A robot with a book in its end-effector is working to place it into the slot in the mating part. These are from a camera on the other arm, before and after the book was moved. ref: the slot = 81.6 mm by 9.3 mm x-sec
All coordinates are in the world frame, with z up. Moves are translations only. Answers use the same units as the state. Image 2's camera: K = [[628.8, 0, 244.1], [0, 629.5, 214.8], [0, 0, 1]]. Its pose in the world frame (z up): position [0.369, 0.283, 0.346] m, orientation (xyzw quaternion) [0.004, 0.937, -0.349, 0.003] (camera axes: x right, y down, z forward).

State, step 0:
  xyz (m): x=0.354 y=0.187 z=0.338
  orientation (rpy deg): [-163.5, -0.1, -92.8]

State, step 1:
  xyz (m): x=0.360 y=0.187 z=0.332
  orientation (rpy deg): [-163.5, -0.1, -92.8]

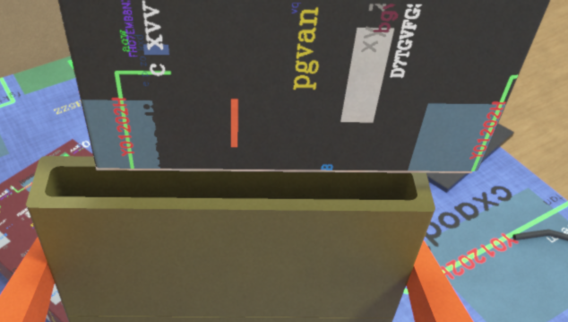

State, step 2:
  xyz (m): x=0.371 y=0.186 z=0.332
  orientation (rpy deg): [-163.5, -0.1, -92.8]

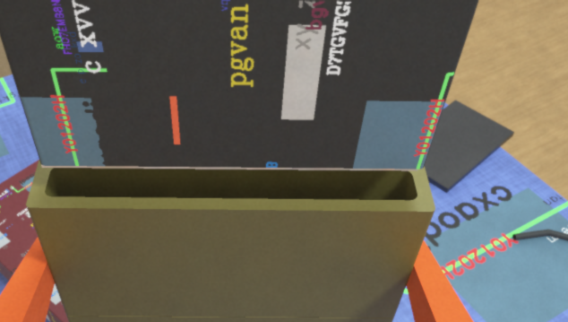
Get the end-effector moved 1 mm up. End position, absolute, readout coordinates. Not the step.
x=0.371 y=0.186 z=0.333
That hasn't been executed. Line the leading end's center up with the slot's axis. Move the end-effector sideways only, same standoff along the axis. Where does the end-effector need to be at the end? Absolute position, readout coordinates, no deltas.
x=0.371 y=0.186 z=0.332
